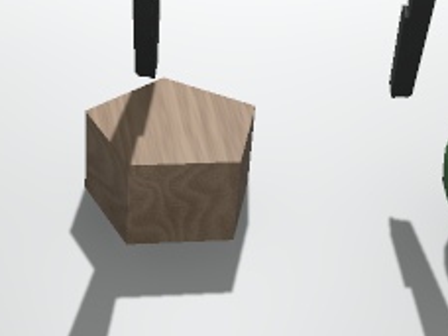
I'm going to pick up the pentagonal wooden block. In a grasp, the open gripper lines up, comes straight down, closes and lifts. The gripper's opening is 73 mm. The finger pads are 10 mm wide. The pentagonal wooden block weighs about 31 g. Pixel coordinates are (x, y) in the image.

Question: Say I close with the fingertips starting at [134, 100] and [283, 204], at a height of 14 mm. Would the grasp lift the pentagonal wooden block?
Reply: Yes.
